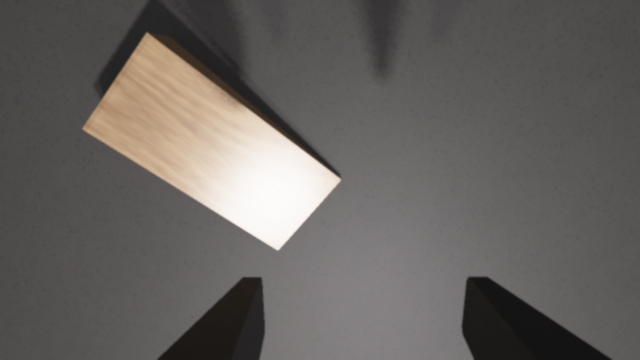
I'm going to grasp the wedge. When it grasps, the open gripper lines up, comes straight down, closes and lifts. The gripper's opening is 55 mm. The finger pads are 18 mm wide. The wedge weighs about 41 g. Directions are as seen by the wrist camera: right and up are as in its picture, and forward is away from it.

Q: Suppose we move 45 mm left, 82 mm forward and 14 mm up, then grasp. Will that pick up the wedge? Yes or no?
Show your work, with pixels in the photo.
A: Open fingertips: (195, 221) and (308, 220)
Their height above the table: 10 mm
Way in: clear.
The fingers overlap it by 2 mm from their tips.
They meet a corner or a slope.
That's too steep for friction to hold.
Answer: No

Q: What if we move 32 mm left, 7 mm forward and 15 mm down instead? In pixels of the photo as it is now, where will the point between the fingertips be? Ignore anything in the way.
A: (252, 346)

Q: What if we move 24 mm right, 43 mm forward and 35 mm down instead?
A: (413, 358)
